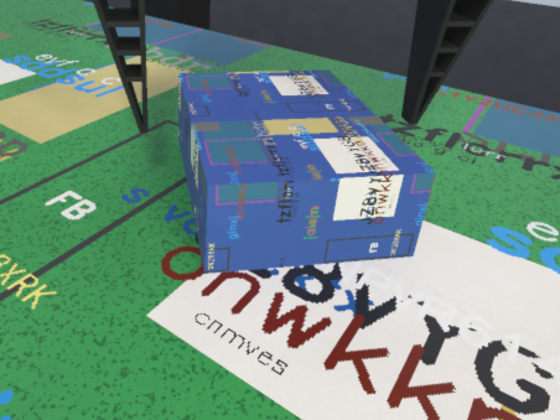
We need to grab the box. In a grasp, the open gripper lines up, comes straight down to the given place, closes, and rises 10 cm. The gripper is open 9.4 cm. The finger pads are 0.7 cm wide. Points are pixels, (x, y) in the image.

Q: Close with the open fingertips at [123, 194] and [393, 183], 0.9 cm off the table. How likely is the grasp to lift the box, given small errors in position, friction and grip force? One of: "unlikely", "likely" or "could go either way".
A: likely
